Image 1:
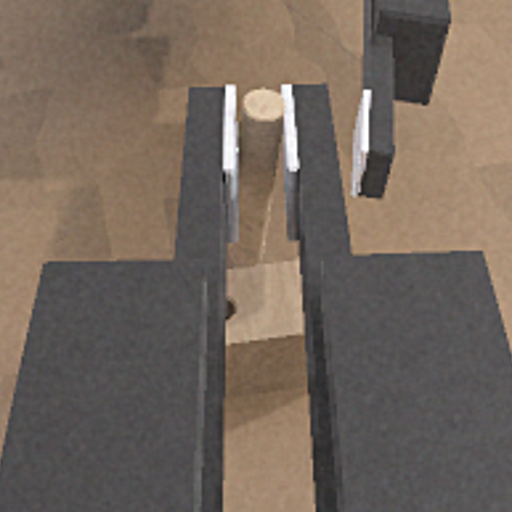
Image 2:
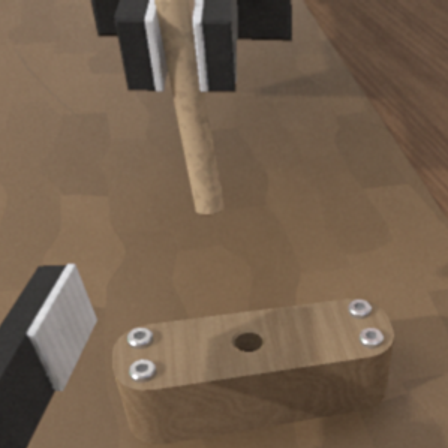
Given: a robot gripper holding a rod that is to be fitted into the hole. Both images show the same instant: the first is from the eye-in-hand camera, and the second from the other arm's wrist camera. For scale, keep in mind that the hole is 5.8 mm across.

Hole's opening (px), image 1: (219, 308)
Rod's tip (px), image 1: (246, 253)
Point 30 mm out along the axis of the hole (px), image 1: (208, 184)
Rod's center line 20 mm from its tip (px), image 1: (255, 177)
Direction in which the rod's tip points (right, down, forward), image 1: [-0.05, 0.55, 0.83]
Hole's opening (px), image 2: (248, 340)
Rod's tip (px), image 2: (210, 210)
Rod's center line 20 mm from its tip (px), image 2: (189, 97)
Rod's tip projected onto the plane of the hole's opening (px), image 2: (221, 308)
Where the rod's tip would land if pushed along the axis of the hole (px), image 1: (250, 350)
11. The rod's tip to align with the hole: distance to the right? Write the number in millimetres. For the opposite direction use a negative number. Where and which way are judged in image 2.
4.9
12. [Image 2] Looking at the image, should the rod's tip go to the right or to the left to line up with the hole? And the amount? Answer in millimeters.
Right, 4.9 mm
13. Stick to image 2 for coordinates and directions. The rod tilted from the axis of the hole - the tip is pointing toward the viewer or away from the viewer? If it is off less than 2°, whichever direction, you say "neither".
Toward
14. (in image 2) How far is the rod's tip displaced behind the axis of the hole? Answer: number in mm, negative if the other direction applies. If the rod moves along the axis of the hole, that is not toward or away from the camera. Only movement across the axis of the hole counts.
10.4
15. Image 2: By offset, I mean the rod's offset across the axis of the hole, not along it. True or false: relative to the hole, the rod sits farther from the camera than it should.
True
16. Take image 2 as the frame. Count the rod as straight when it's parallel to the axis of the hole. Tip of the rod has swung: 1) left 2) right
2
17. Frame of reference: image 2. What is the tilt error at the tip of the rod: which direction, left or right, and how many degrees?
Right, 4°
